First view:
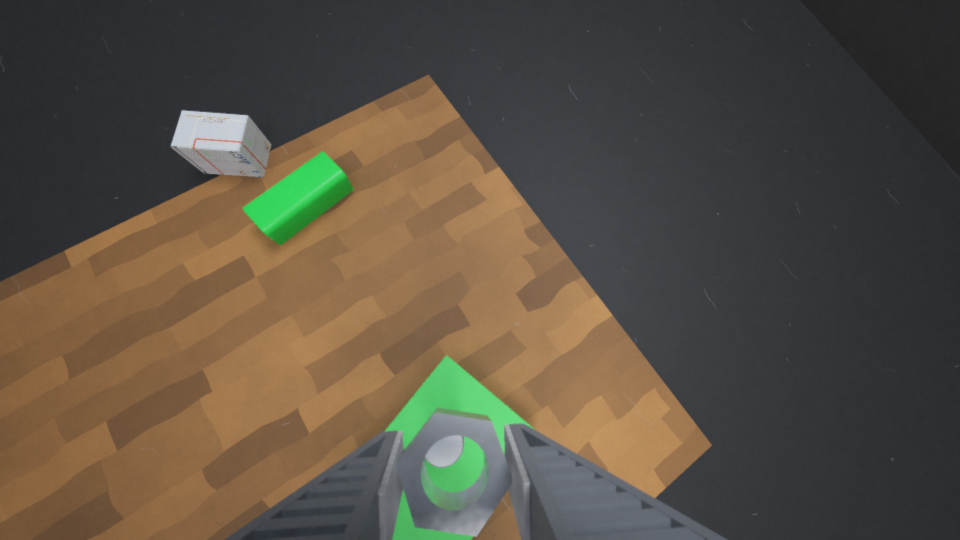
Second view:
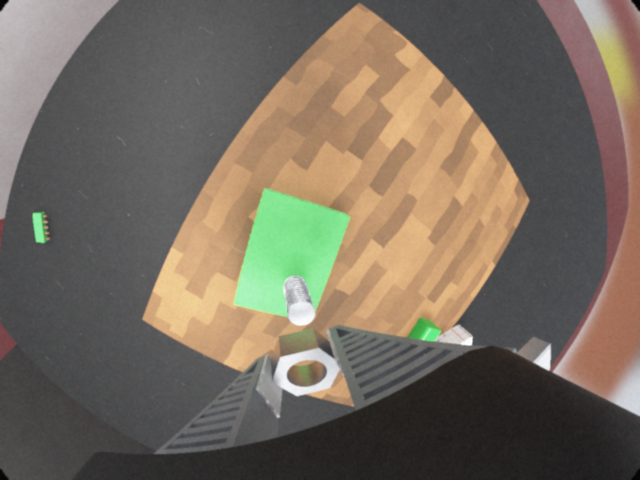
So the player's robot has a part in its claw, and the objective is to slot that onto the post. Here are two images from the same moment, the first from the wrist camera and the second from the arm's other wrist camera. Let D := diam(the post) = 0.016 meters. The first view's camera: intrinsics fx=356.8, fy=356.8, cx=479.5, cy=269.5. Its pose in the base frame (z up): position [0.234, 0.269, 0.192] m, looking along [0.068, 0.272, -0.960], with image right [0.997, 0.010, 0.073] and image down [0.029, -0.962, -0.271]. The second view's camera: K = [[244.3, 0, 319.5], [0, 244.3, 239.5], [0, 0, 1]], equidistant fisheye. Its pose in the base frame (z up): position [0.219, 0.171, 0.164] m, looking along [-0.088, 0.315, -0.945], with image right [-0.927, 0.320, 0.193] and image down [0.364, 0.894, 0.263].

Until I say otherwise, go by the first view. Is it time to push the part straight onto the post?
No. Shift the part 4 mm left and 1 mm down in the image. Then slide it straight on.
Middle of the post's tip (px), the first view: (442, 444)
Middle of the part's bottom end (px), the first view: (454, 458)
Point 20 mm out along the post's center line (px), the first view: (440, 457)
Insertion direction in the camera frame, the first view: [-0.07, 0.27, 0.96]
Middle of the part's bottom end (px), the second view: (302, 352)
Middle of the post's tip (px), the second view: (301, 314)
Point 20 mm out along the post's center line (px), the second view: (307, 336)
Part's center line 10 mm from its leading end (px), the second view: (305, 368)
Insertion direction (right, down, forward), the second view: [-0.19, -0.26, 0.95]
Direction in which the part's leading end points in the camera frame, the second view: [-0.19, -0.26, 0.95]
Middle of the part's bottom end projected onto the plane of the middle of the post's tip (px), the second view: (295, 318)
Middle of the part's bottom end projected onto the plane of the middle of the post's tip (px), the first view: (454, 440)
